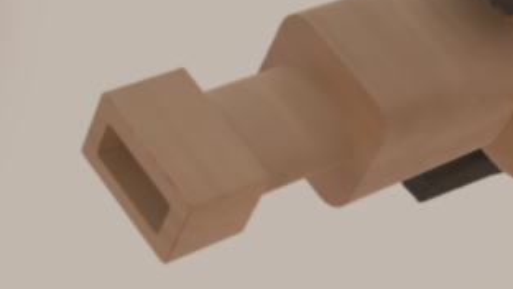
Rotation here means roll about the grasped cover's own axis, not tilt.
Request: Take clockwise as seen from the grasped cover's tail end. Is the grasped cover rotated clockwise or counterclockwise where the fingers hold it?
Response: Counterclockwise
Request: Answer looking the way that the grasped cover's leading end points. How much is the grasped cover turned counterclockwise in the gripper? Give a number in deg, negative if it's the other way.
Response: 5
